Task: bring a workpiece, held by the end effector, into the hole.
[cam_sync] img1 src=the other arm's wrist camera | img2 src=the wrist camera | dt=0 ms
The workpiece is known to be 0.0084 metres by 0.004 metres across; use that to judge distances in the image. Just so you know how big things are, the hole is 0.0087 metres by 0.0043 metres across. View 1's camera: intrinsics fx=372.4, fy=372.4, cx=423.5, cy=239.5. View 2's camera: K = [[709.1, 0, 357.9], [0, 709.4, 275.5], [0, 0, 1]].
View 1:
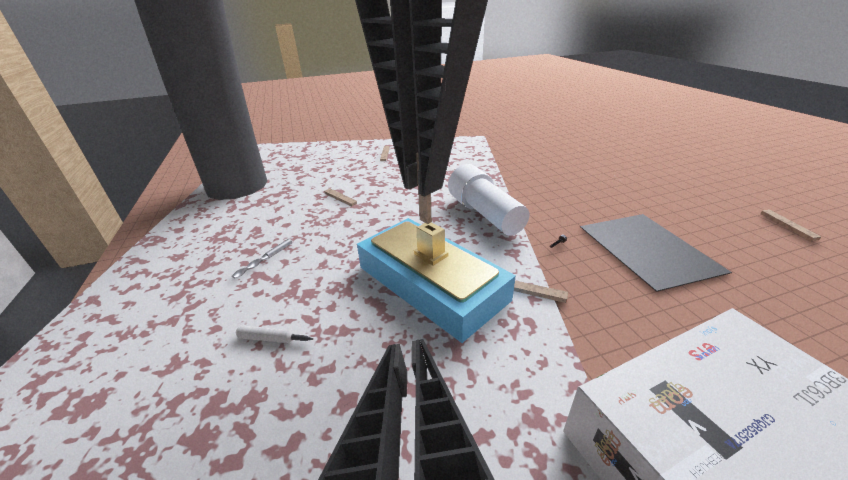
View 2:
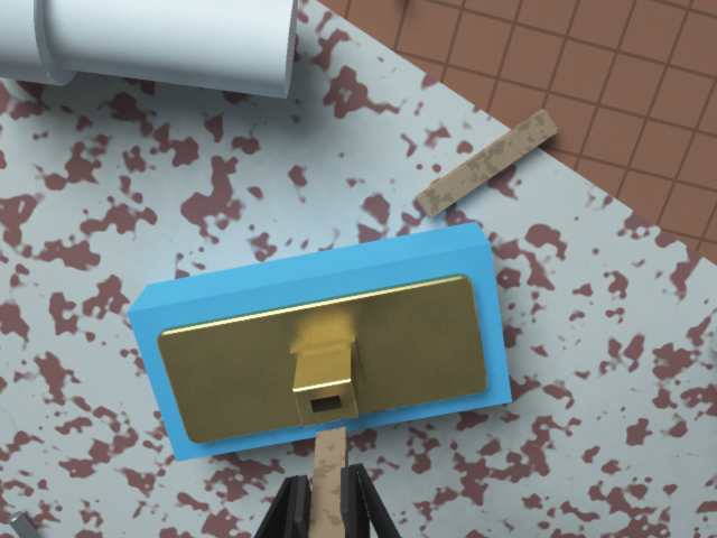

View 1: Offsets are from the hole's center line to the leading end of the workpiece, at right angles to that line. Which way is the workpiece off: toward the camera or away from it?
Toward the camera, 4.3 mm.
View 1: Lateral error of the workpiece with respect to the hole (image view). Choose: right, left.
Left
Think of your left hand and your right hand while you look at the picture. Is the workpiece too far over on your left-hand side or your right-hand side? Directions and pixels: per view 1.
It's too far over on the left-hand side.
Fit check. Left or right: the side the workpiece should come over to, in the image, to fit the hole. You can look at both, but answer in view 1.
Right
